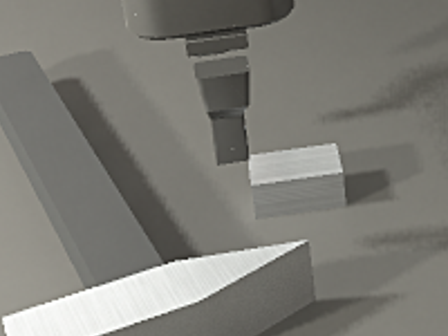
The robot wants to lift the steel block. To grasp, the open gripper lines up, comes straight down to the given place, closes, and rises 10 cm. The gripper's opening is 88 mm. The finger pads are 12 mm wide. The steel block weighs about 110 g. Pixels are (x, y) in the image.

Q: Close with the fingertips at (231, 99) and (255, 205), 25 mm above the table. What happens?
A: The fingers miss it, and close on air.
